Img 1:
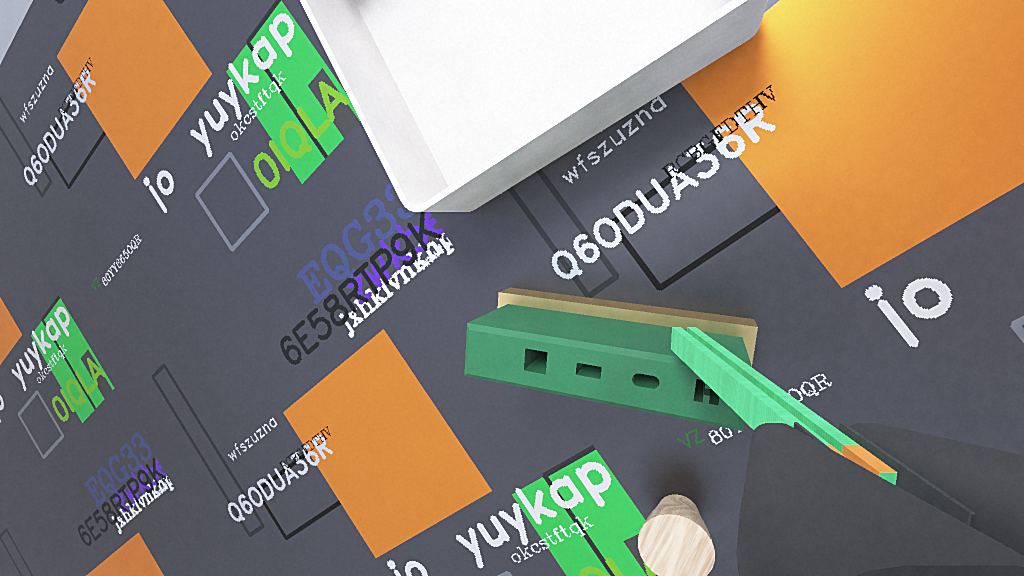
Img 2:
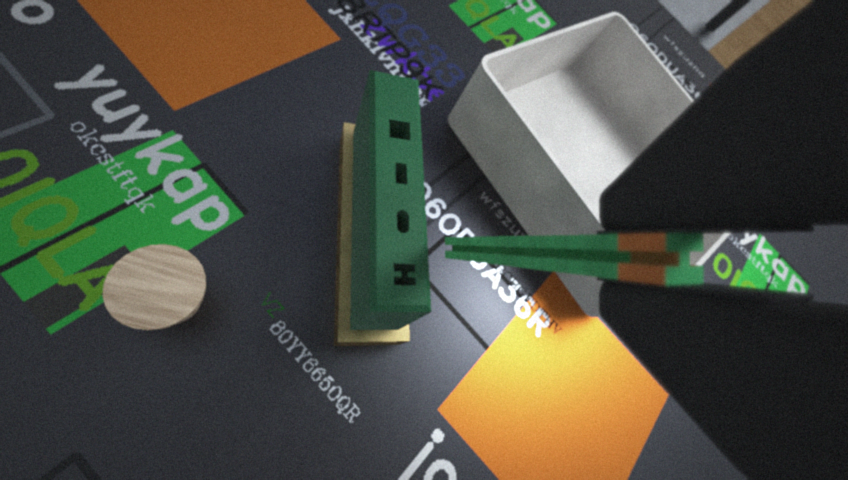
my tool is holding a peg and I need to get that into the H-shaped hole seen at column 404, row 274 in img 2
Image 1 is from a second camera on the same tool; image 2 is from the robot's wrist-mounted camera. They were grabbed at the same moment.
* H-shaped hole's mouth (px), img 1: [707, 392]
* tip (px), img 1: [683, 338]
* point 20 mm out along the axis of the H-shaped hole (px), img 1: [707, 415]
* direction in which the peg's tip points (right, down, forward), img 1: [0.00, -0.18, 0.98]
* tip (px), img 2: [454, 247]
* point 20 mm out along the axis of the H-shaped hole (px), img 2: [423, 256]
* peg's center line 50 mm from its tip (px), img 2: [539, 251]
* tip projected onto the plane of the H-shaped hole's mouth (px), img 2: [450, 251]
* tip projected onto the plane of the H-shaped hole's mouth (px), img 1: [683, 335]
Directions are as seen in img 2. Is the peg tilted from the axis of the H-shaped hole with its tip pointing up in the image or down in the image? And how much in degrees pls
up, 20 degrees
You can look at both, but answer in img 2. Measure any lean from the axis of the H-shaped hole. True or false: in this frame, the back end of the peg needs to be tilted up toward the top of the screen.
True
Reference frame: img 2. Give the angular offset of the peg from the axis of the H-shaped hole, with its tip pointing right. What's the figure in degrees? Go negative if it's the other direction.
-1
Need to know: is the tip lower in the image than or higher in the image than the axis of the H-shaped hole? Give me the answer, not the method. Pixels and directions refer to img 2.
higher
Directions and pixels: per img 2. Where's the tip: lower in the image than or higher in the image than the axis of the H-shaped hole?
higher
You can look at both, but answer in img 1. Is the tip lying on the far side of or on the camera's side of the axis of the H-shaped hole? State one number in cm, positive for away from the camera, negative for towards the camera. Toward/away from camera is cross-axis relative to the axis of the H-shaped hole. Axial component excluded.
-1.81
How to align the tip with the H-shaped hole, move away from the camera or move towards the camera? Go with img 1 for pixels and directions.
away
